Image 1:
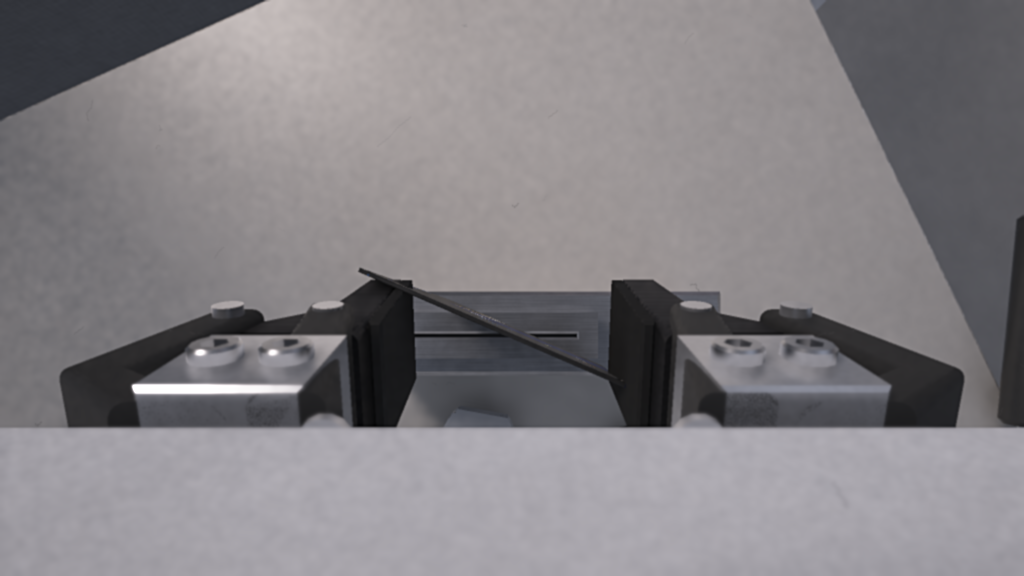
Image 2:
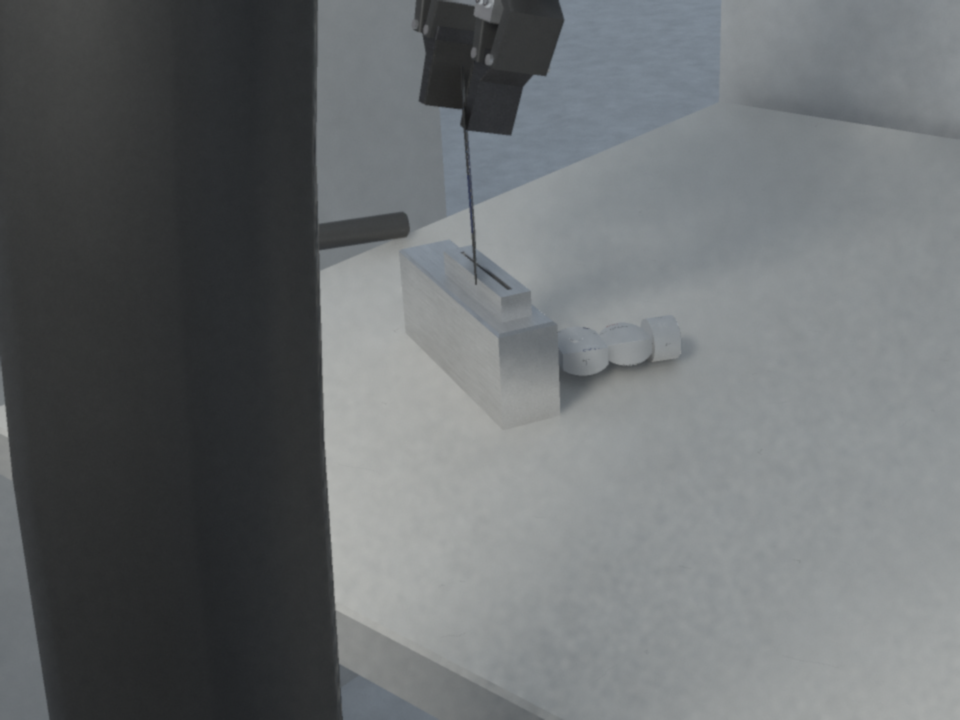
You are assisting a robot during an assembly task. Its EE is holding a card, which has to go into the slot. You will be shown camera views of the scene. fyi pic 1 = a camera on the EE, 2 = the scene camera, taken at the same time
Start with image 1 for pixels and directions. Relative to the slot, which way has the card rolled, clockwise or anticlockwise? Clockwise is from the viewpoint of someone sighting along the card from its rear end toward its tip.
Clockwise

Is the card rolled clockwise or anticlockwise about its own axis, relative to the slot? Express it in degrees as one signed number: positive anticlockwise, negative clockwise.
-23

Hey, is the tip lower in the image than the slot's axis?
No

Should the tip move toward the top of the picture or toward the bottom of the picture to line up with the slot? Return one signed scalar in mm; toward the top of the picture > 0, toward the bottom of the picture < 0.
-0.9

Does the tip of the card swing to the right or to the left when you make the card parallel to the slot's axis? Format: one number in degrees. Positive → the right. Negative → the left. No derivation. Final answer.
-5

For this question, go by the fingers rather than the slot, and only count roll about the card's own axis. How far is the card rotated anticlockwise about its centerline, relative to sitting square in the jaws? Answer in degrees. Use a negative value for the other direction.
-23

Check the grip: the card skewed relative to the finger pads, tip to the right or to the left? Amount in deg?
Right, 5°

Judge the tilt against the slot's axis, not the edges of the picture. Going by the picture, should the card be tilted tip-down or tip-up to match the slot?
tip-up

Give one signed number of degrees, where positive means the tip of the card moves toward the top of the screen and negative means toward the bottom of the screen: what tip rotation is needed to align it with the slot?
3
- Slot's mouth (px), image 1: (494, 335)
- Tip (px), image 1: (523, 333)
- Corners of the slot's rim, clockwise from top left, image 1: (414, 333), (574, 333), (574, 337), (414, 337)
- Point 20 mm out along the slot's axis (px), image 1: (492, 338)
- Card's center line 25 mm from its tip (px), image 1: (516, 331)
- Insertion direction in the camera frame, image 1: [0.00, 0.04, 1.00]
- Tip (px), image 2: (475, 258)
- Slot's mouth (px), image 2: (485, 270)
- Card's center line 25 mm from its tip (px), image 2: (471, 210)
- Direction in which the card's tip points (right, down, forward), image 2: [0.06, 0.85, 0.52]
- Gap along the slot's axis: 3.0 mm
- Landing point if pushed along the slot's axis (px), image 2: (475, 264)
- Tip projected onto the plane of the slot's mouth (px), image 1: (523, 332)
